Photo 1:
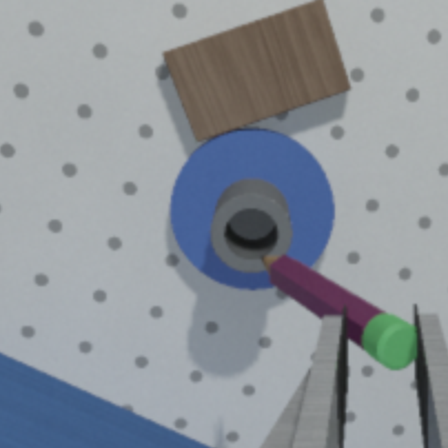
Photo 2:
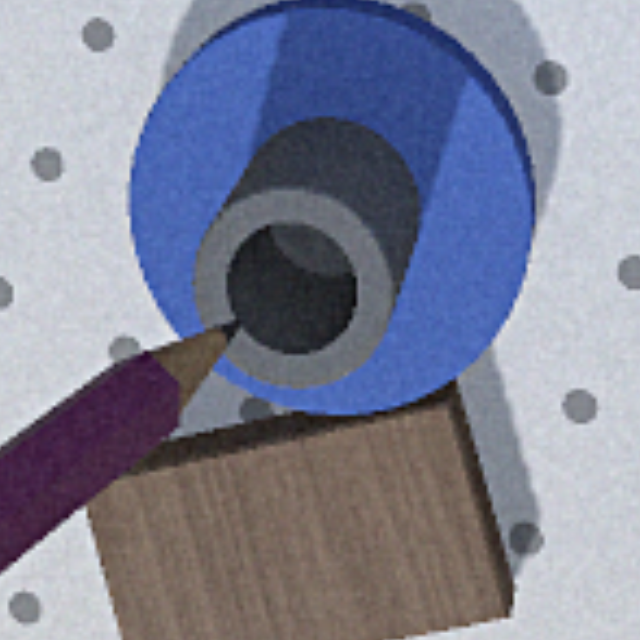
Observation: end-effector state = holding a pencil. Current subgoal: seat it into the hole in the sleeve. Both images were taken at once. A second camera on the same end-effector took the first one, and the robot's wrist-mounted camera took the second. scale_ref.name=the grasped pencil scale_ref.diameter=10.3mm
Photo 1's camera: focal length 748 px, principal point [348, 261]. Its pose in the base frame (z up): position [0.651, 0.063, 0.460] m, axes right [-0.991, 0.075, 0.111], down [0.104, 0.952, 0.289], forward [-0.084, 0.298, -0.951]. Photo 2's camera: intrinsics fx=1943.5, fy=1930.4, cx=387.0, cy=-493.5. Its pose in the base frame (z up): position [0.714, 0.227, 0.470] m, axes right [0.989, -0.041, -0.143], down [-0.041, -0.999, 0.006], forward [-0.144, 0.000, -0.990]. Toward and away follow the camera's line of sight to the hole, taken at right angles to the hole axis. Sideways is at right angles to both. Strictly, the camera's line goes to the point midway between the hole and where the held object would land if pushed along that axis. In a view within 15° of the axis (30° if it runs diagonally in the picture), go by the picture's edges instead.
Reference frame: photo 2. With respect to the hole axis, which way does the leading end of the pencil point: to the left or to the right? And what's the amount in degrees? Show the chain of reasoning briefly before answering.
Leading end at [237, 324]
30 mm back along its center line: [88, 439]
If it were straight, that would be at [174, 444]
The difference has a component of 79.8 px to the left
At about 9.43 px/mm, that's 79.8 / 9.43 = 8.5 mm
Its back end leans asin(8.5 / 30) = 16° that way, so its leading end points to the right
Answer: Right, 16°

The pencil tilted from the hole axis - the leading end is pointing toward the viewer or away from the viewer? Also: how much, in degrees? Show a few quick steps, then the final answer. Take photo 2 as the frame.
Leading end at [237, 324]
30 mm back along its center line: [88, 439]
If it were straight, that would be at [174, 444]
The difference has a component of 47.1 px away from the viewer
At about 9.0 px/mm, that's 47.1 / 9.0 = 5.2 mm
Its back end leans asin(5.2 / 30) = 10° that way, so its leading end points toward the viewer
Answer: Toward, 10°

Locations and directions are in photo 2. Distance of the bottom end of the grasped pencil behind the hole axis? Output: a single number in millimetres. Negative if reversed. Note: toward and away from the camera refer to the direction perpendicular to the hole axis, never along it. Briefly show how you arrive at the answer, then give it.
Photo 2: leading end at [237, 324], hole at [291, 288]
Photo 1: leading end at [262, 257], hole at [251, 234]
Let g be the gap along the axis, d the offset away from photo 2's camera, and s the offset to the right in photo 2
s ≈ -4.1 mm
In photo 2 it looks 6.6 mm out along the axis: 0.42 g + 0.91 d + 0.02 s = 6.6
In photo 1 it looks 6.8 mm out along the axis: 0.25 g - 0.91 d - 0.32 s = 6.8
Solving: g = 18.2 mm, d = -1.0 mm
Answer: -1.0
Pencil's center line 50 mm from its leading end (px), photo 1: [329, 300]
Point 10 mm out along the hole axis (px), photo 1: [251, 242]
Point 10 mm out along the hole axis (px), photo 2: [276, 320]
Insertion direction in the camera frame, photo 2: [0.14, -0.01, 0.99]
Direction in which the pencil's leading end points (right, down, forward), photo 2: [0.46, -0.04, 0.89]
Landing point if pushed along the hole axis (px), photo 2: [267, 266]
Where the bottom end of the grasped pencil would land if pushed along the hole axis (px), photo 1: [261, 241]
